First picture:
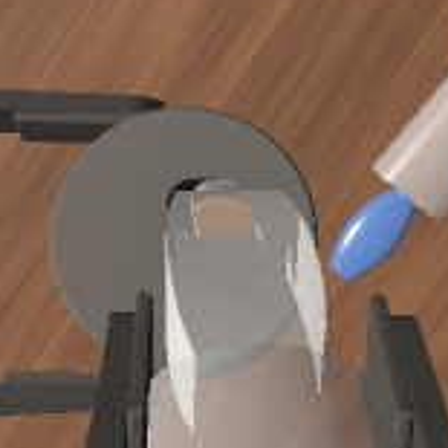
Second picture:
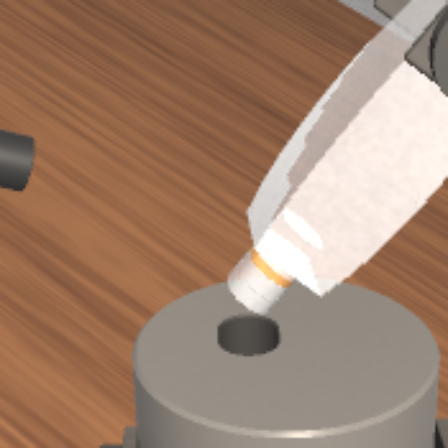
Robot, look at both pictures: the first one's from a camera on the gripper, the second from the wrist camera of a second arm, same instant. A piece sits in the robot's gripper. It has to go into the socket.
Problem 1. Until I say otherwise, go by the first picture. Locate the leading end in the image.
(222, 198)

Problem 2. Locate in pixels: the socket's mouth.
(203, 205)

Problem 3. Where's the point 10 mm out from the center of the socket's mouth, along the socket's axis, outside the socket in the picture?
(200, 185)

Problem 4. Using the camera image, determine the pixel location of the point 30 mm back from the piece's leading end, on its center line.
(252, 369)

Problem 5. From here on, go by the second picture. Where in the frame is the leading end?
(246, 296)

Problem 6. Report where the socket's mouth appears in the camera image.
(248, 334)

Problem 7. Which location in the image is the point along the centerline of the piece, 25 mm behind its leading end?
(420, 88)

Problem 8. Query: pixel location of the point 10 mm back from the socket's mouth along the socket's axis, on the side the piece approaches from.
(247, 239)

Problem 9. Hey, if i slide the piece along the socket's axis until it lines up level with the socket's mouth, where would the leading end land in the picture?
(246, 323)

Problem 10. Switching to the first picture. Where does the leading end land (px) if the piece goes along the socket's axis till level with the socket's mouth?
(222, 203)

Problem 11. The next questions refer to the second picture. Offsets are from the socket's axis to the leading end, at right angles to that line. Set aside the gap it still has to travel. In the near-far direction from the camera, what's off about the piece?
It's too far from the camera.

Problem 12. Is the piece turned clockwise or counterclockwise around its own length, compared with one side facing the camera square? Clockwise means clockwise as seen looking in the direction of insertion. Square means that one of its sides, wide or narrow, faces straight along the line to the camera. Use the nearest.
Counterclockwise

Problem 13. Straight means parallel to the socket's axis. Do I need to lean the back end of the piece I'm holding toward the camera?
Yes.

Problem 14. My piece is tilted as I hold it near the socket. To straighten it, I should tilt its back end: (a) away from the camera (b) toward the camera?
b

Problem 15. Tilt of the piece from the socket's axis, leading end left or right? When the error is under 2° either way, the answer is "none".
Left

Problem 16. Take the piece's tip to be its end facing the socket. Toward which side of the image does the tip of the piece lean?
Left
